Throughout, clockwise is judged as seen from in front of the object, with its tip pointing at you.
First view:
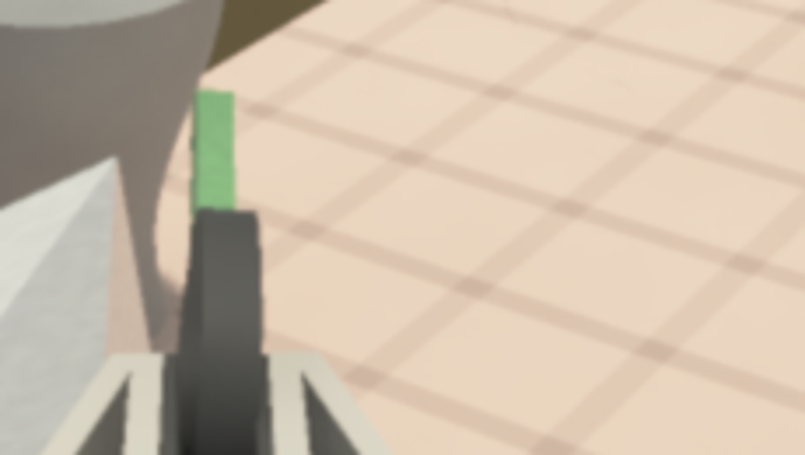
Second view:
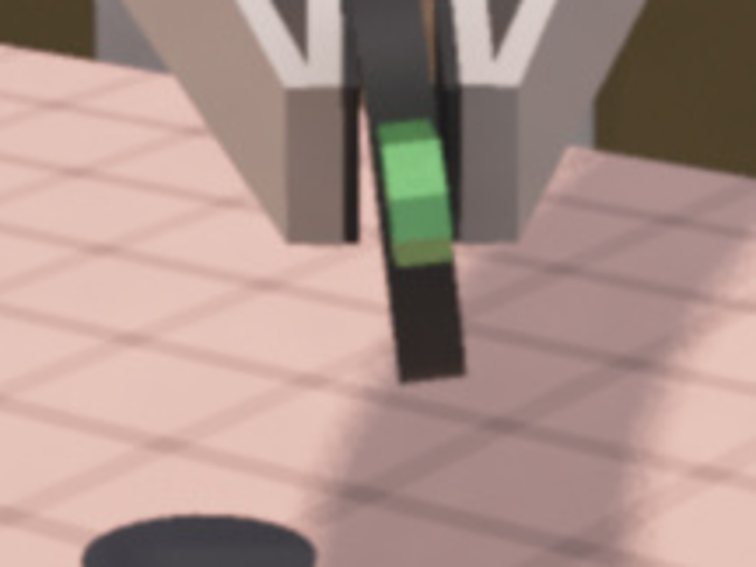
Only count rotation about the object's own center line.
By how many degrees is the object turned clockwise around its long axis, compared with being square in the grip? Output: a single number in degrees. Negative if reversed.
-7
